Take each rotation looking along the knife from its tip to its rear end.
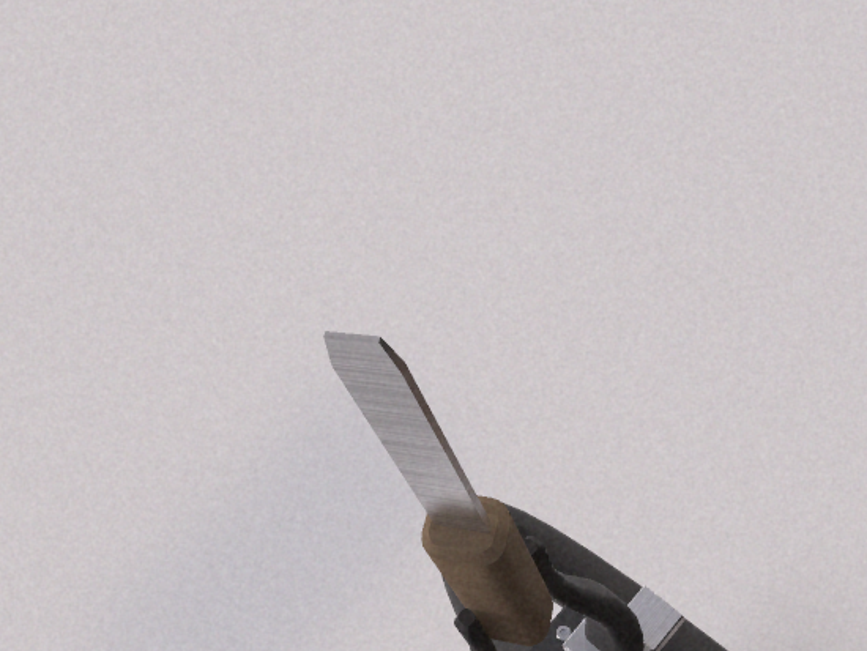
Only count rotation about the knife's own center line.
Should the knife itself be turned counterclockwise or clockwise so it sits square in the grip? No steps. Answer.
Clockwise
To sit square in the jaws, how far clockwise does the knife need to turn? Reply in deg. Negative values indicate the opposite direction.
30
